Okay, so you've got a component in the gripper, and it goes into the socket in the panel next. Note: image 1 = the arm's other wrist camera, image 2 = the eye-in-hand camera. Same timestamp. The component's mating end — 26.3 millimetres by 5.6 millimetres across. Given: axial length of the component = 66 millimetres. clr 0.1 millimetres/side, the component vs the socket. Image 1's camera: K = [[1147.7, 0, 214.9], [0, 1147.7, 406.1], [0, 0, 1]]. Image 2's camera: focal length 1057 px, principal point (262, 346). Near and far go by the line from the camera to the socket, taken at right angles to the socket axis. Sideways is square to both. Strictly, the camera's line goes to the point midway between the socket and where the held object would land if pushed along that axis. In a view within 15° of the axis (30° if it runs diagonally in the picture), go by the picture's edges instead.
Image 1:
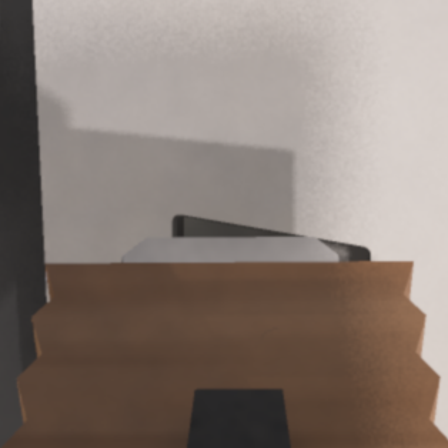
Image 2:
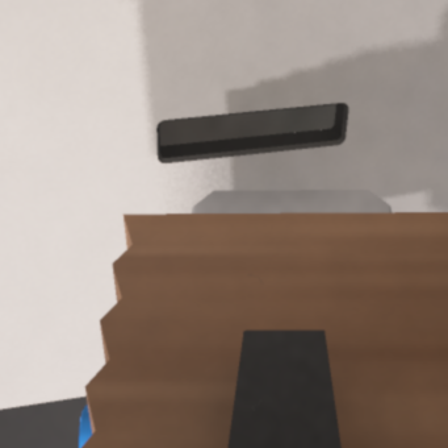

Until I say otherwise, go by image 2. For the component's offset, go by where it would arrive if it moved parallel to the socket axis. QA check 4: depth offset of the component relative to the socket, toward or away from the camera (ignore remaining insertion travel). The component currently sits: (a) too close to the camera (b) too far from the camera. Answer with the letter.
b
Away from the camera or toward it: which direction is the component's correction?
Toward the camera.
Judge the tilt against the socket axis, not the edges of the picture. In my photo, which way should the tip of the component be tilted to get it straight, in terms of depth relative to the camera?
Toward the camera
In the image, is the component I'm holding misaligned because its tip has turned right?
Yes
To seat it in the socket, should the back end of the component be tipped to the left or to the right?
right
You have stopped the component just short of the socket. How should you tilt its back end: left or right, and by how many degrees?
Right, 13.0°
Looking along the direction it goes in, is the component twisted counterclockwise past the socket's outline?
Yes.
